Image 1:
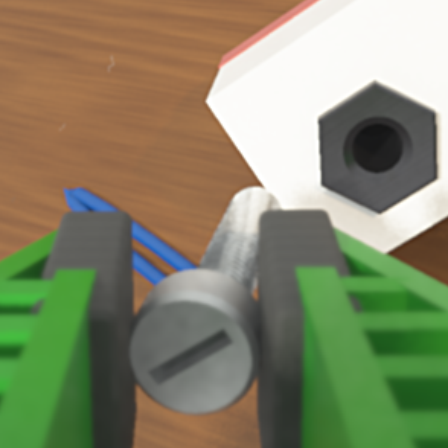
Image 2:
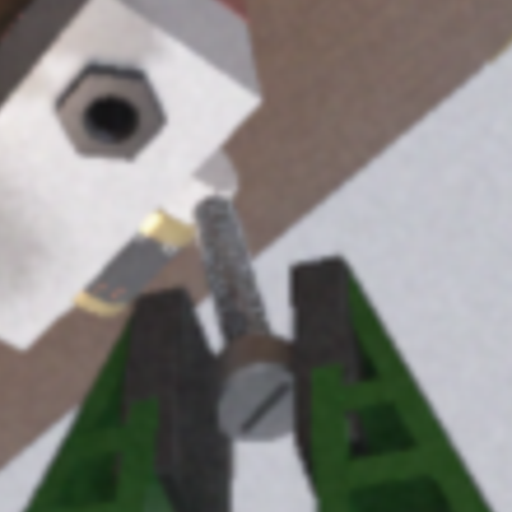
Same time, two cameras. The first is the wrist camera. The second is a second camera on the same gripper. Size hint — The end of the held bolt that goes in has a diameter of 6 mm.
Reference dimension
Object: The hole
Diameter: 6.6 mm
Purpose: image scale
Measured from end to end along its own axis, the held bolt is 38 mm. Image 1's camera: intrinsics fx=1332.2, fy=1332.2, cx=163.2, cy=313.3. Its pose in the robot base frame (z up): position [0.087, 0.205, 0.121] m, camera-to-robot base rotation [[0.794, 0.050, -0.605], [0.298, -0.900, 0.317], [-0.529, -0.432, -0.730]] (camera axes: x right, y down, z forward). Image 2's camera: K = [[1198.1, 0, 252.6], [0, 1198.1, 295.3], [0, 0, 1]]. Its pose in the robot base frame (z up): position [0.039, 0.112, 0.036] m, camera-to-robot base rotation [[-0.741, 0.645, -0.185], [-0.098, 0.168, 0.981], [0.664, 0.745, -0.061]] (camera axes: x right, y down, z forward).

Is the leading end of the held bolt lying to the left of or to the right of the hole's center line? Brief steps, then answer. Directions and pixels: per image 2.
Tip at (213, 212), hole at (110, 119)
Gap along the axis ≈ 29.5 mm
Pushed straight in, it lands at (199, 94)
Its miss has a component of 90.2 px to the right
Scale that way ≈ 6.69 px/mm
Offset = 90.2 / 6.69 = 13.5 mm
Final answer: right
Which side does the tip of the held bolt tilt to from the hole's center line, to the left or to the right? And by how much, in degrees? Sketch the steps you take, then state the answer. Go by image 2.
Tip at (213, 212)
30 mm back along its center line: (252, 356)
If it were straight, that would be at (231, 371)
The difference has a component of 20.8 px to the right
At about 8.96 px/mm, that's 20.8 / 8.96 = 2.3 mm
Its tail end leans asin(2.3 / 30) = 4° that way, so its tip points to the left
Final answer: 4° left
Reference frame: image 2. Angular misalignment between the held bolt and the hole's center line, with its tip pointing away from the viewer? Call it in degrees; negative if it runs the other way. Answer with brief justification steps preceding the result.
If it were straight, the held bolt would be seen about 37° from end-on
It's seen about 34° from end-on
Its tail end leans 37 - 34 = 3° toward the viewer, so its tip points away from the viewer
Final answer: 3
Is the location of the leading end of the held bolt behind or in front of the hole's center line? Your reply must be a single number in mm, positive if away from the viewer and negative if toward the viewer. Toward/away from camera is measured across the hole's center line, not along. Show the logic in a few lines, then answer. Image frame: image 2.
Image 2: tip at (213, 212), hole at (110, 119)
Image 1: tip at (256, 212), hole at (377, 150)
Let g be the gap along the axis, d the offset away from image 2's camera, and s the offset to the right in image 2
s ≈ 13.5 mm
In image 2 it looks 11.8 mm out along the axis: 0.53 g + 0.84 d - 0.06 s = 11.8
In image 1 it looks 4.5 mm out along the axis: 0.23 g - 0.88 d - 0.42 s = 4.5
Solving: g = 29.8 mm, d = -3.8 mm
Final answer: -3.8
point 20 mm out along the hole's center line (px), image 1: (383, 191)
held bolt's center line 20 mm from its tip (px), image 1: (226, 277)
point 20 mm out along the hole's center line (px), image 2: (111, 197)
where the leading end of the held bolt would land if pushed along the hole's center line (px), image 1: (268, 149)
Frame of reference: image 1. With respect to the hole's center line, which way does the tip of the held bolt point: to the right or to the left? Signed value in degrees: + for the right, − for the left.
5
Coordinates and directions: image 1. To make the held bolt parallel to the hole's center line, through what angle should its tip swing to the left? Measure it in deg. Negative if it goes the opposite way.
5
